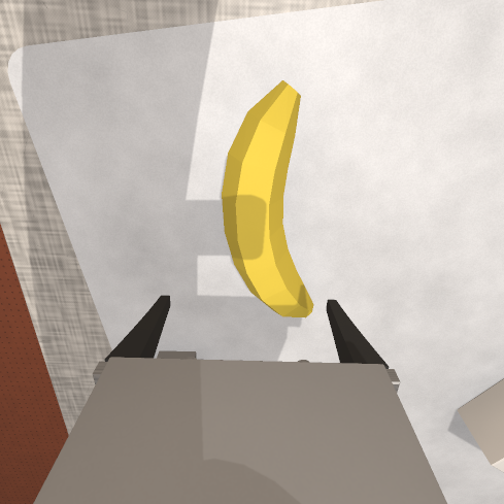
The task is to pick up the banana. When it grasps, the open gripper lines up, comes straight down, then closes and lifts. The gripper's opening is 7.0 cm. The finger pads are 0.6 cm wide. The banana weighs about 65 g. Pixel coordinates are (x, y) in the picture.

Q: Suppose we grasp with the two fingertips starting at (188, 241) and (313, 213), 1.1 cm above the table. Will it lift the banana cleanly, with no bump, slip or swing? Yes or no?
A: Yes
